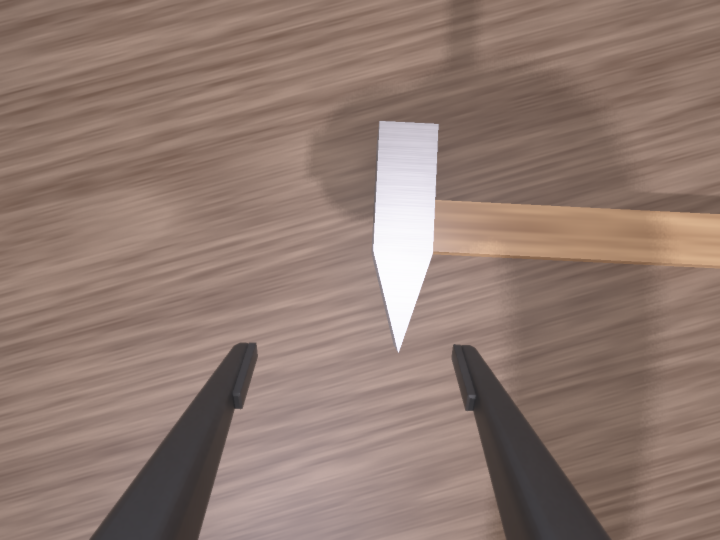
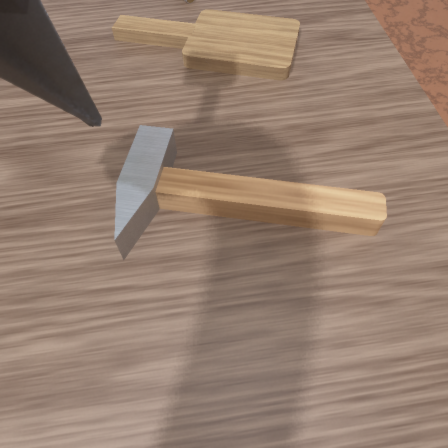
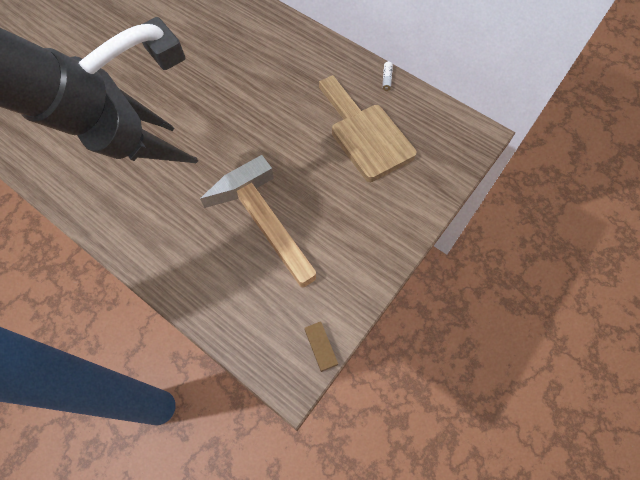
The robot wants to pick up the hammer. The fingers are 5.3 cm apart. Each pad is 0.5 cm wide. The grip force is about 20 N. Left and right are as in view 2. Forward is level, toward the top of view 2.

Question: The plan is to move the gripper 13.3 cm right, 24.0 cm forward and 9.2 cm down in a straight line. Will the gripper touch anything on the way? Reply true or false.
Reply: false
